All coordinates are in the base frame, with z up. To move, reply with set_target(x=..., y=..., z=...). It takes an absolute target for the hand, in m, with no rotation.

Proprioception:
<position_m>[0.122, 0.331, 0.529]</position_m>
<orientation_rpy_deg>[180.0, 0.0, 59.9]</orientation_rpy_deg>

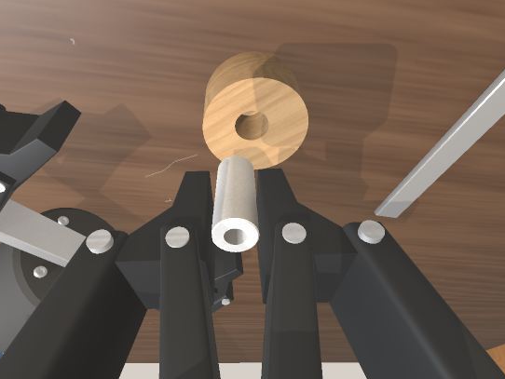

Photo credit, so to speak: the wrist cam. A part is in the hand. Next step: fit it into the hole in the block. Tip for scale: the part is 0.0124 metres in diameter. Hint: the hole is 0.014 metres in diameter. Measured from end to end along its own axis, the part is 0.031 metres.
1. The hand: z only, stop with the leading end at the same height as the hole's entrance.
set_target(x=0.122, y=0.331, z=0.501)
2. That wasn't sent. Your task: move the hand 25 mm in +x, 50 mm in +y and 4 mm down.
set_target(x=0.147, y=0.381, z=0.525)
